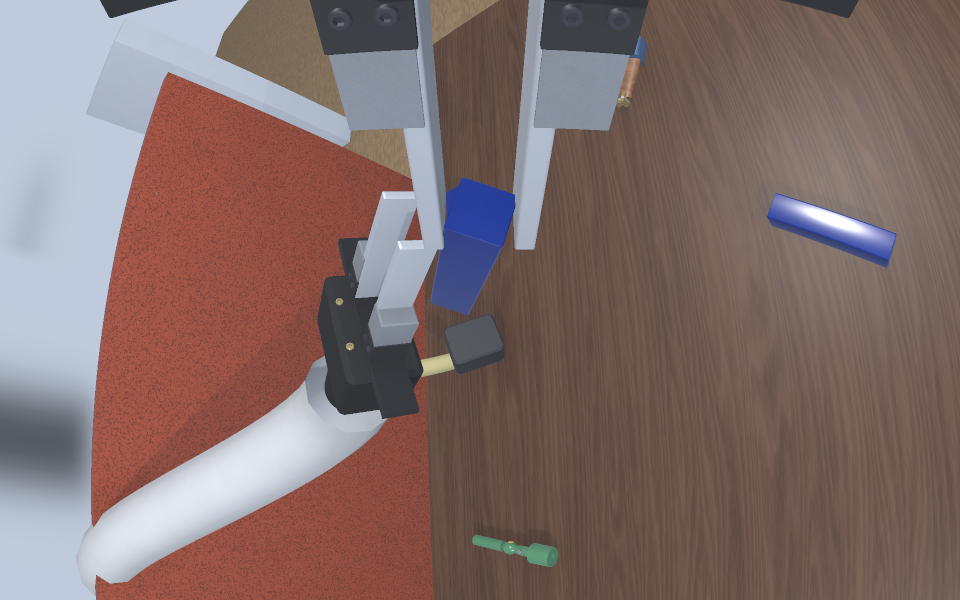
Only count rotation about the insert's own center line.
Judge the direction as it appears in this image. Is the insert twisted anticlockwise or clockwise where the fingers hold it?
Clockwise

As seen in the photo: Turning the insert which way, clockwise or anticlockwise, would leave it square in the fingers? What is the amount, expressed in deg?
Anticlockwise, 17°

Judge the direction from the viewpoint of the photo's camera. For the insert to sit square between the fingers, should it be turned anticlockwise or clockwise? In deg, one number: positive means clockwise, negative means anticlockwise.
-17

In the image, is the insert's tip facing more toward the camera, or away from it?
Away
